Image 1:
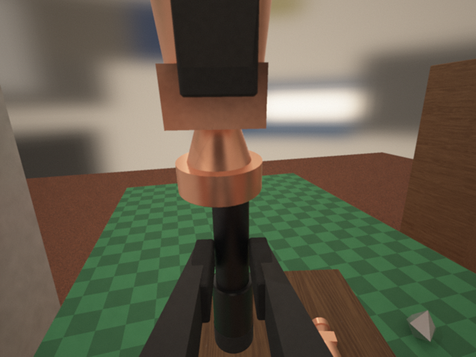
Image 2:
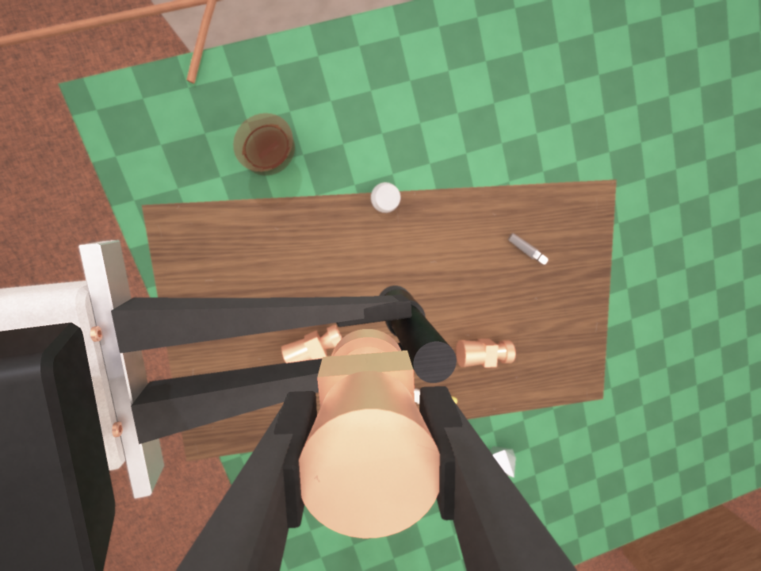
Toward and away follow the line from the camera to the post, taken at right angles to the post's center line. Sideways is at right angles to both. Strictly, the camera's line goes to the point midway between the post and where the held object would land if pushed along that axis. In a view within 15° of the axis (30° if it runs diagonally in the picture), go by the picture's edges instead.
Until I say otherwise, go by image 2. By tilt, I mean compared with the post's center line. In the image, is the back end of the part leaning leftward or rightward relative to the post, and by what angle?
Leftward, 4°
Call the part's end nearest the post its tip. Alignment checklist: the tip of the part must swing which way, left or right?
left
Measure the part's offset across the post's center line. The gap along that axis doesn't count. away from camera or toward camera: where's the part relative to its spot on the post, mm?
toward camera, 10.2 mm
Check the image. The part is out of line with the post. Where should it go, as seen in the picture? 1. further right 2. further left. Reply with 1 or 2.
1
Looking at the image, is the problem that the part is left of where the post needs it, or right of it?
It's left of it.
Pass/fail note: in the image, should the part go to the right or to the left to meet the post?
To the right
